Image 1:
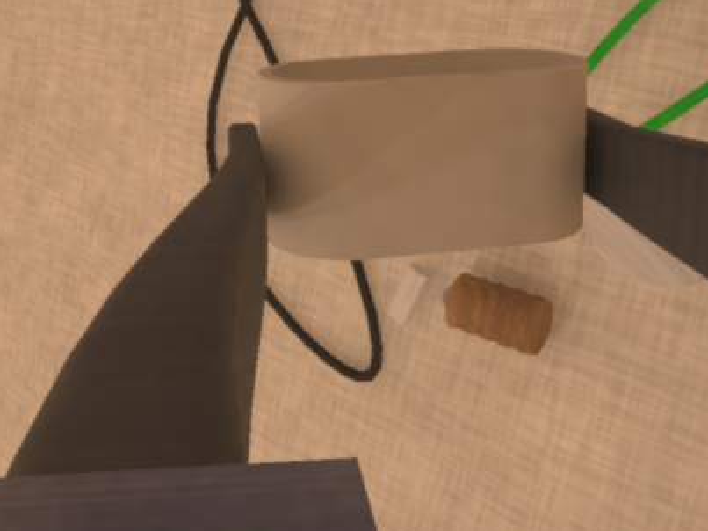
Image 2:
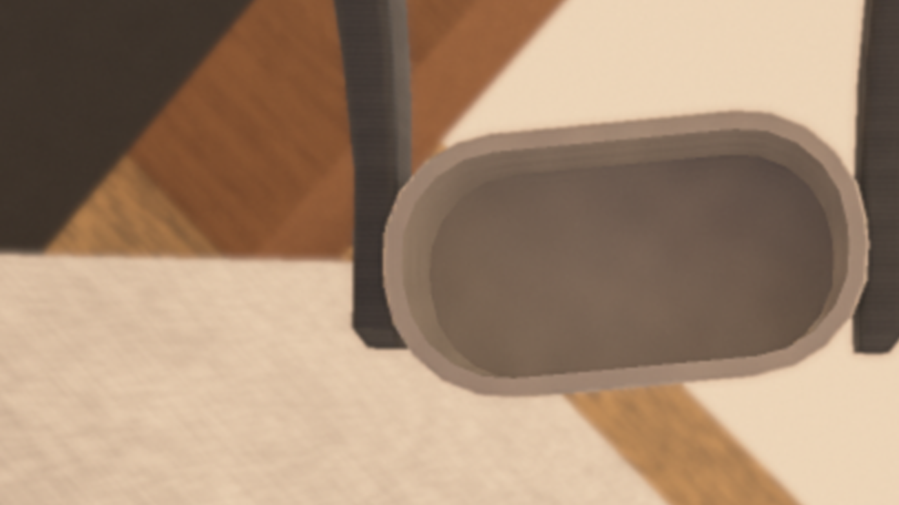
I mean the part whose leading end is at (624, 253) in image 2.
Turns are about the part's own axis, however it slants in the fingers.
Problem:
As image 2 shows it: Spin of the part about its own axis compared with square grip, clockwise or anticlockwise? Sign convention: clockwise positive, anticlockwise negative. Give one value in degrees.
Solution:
-6
